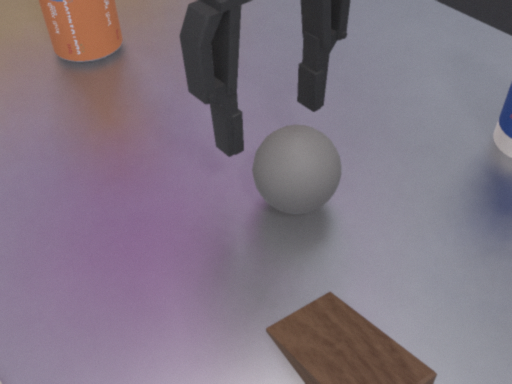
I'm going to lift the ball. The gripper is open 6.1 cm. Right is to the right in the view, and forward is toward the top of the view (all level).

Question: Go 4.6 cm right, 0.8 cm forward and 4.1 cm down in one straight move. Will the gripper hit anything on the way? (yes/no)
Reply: yes
